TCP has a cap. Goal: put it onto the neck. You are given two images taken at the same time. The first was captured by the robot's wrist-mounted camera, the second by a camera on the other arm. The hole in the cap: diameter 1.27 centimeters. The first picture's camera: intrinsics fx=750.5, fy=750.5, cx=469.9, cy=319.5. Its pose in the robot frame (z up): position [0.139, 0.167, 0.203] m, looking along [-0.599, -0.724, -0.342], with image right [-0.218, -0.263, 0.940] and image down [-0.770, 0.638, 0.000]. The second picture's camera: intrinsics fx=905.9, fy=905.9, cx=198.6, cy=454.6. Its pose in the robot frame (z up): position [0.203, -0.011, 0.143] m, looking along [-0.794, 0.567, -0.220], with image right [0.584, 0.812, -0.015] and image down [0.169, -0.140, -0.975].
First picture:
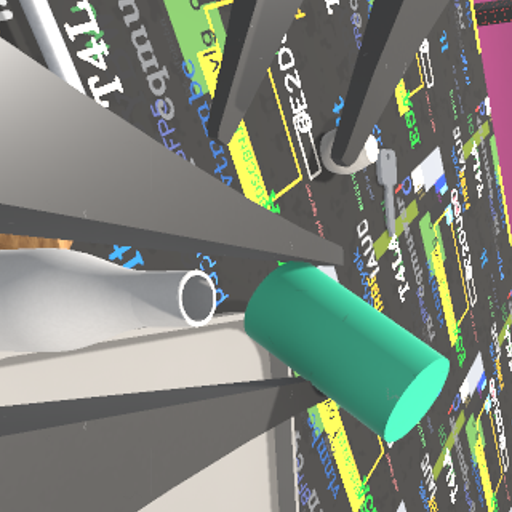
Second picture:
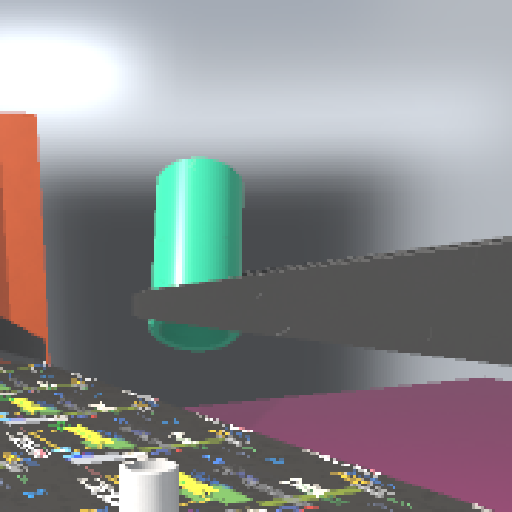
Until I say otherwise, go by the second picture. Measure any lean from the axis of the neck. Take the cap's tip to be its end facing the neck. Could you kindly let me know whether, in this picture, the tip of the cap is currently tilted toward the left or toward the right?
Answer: The tip is tilted toward the left.
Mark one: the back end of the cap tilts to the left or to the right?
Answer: right
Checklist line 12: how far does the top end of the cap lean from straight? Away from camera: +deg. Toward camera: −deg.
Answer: 32.0°
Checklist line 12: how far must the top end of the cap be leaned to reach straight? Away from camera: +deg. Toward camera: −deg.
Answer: -32.0°
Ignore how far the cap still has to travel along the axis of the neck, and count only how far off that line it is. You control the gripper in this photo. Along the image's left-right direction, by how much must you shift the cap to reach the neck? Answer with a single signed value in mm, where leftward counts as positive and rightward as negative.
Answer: +9 mm
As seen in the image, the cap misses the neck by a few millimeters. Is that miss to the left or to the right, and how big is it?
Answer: To the right, 9 mm
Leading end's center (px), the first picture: (279, 299)
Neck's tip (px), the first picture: (198, 298)
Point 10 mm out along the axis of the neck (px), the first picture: (241, 297)
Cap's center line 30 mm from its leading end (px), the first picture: (416, 399)
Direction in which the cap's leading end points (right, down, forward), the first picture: [-0.79, -0.53, 0.30]
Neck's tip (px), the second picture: (148, 465)
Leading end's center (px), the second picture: (194, 331)
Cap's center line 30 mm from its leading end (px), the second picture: (199, 187)
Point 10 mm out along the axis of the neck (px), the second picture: (147, 411)
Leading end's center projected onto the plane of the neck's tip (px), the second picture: (197, 464)
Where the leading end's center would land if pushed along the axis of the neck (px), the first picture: (165, 300)
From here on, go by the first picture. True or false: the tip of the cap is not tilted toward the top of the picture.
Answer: False
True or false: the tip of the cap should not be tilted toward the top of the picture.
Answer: True
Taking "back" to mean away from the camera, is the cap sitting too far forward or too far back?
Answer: too far forward
